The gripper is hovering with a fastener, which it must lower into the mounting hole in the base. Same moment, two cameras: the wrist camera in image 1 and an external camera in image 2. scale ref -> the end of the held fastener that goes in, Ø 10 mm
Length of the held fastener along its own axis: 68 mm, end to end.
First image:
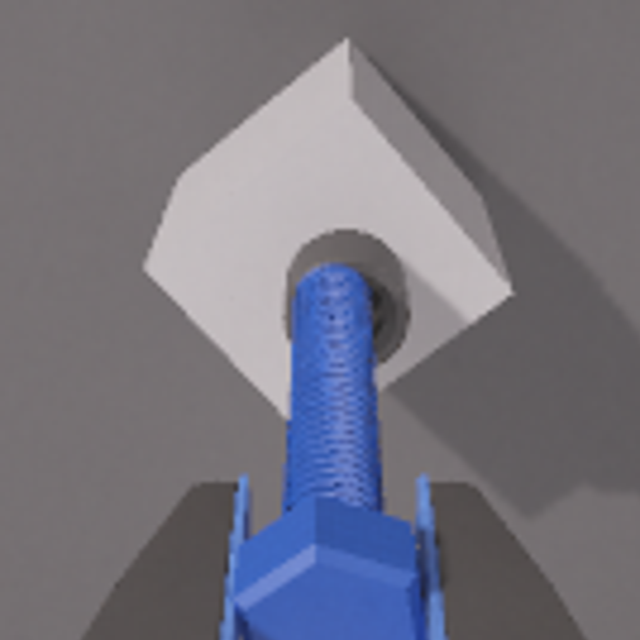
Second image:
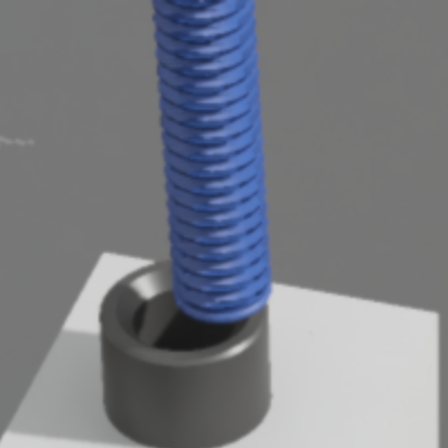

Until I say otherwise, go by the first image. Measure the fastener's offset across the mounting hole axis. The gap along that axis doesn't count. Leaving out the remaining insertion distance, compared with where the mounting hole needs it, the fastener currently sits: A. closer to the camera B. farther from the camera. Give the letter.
A

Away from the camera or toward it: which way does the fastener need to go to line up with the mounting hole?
away

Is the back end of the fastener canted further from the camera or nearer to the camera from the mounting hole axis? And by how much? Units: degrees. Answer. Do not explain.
Further, 2.5°

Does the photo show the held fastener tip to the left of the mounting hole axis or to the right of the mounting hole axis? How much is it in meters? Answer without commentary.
Left, 0.0017 m
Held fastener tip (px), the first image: (333, 297)
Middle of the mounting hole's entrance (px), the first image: (346, 318)
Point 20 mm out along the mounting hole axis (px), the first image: (347, 384)
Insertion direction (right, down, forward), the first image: [0.00, -0.44, 0.90]
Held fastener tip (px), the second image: (222, 295)
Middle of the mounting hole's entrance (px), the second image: (183, 308)
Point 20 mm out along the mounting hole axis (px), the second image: (176, 149)
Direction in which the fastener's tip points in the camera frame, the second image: [0.04, 0.76, 0.65]
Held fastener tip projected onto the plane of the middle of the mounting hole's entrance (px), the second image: (224, 327)
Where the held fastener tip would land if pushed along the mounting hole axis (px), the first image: (333, 285)
